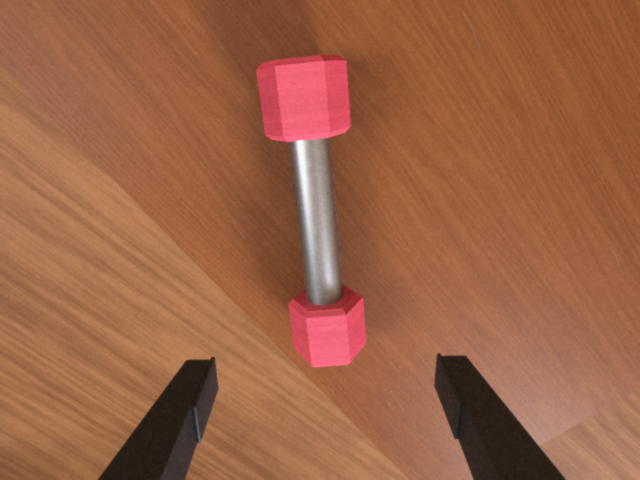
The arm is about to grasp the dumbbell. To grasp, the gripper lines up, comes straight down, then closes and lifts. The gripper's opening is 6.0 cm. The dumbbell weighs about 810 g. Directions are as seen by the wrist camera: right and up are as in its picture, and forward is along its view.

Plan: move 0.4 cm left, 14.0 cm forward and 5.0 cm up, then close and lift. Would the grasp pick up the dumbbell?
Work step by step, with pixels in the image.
Open fingertips: [265, 217] and [366, 215]
Their height above the table: 1.9 cm
Way in: clear.
The fingers overlap it by 1.4 cm from their tips.
Width at the pads: 2.4 cm
Once gripped, the pads press on it about 5° from head-on.
Weight: about 810 g
Center of mass: [317, 221], 0.2 cm horizontally from the middle of where it's gripped
The pads can hold that.
Answer: Yes.

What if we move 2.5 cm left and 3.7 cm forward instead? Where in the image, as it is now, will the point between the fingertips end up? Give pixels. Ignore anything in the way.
[256, 340]

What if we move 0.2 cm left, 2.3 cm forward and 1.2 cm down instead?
[317, 384]
